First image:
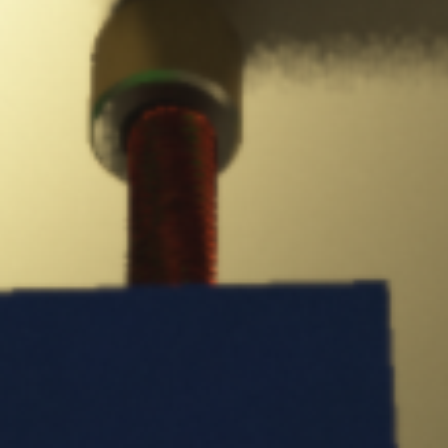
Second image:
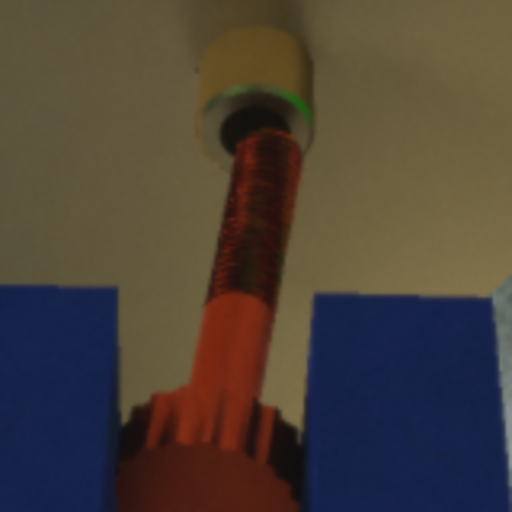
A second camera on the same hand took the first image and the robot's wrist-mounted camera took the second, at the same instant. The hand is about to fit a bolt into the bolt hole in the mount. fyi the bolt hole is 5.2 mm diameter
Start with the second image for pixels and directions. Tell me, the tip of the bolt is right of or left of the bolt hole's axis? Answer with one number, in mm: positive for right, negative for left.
1.1
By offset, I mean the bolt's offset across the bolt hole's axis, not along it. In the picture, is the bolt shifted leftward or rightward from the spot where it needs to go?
It's shifted rightward.
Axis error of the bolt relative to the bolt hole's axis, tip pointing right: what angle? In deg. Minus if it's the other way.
7
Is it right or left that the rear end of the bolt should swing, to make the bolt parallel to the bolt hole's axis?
Right
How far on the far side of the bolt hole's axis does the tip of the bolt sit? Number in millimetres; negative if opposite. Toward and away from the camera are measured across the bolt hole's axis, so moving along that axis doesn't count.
0.6
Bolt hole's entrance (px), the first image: (164, 136)
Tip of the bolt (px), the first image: (172, 137)
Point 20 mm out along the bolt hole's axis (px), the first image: (157, 390)
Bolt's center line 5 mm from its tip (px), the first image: (172, 204)
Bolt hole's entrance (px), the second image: (254, 134)
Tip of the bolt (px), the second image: (269, 153)
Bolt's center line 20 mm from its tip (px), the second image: (232, 351)
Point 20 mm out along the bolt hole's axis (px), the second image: (252, 331)
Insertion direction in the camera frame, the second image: [0.04, -0.78, 0.63]
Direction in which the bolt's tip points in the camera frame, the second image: [0.16, -0.77, 0.62]
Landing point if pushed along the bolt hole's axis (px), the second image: (270, 140)
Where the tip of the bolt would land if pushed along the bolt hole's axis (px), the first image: (173, 120)
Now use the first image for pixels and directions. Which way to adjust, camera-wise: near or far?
Far.
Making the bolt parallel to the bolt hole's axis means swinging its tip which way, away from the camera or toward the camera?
Away
